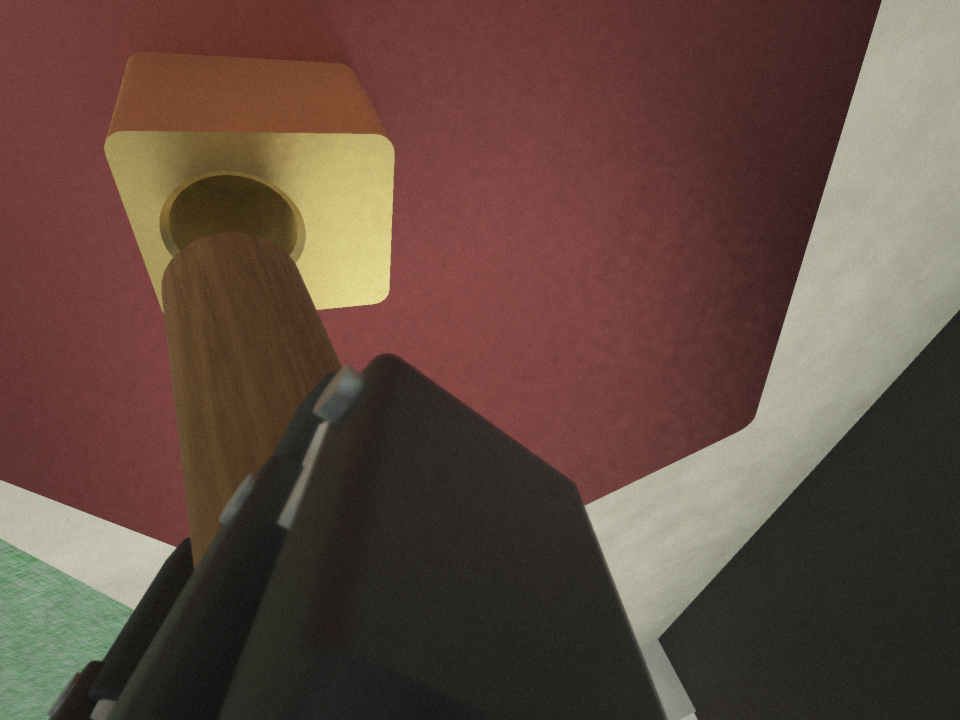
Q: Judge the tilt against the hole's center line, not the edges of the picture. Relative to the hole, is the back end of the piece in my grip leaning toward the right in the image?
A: Yes

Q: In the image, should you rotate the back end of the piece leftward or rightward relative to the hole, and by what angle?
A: Leftward, 6°

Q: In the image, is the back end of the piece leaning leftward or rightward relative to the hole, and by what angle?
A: Rightward, 6°

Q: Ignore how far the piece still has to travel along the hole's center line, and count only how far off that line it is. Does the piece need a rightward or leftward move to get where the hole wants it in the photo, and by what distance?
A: Rightward, 1.2 mm

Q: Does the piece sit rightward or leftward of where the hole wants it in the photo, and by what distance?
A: Leftward, 1.2 mm

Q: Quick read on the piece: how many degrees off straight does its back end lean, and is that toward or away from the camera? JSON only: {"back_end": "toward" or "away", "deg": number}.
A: {"back_end": "toward", "deg": 5}

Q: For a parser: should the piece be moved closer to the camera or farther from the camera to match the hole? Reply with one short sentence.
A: It should be moved closer to the camera.

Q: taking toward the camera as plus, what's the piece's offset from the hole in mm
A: -1.9 mm
